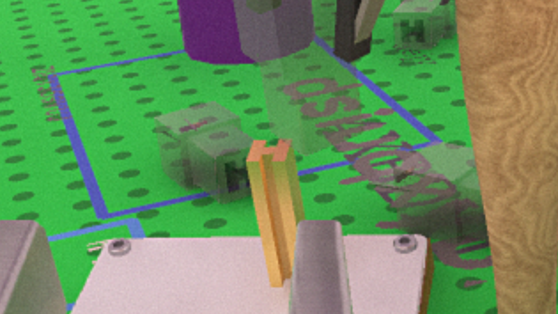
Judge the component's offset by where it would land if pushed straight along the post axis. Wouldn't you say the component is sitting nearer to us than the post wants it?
Yes
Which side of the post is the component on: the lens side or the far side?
the lens side
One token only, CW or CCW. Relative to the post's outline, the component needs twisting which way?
CW
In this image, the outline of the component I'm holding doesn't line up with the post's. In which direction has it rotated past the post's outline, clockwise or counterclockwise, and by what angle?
Counterclockwise, 40°.
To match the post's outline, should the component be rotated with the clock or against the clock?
with
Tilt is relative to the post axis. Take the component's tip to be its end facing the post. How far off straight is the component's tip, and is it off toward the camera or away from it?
4°, toward the camera
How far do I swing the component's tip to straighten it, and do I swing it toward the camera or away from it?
4°, away from the camera
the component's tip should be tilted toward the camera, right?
no
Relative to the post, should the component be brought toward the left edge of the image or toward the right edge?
It should be brought toward the left edge.
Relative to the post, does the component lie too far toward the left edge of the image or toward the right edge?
It lies too far toward the right edge.
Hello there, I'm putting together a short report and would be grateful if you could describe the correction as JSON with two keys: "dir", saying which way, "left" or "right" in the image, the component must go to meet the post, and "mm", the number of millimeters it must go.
{"dir": "left", "mm": 11.8}
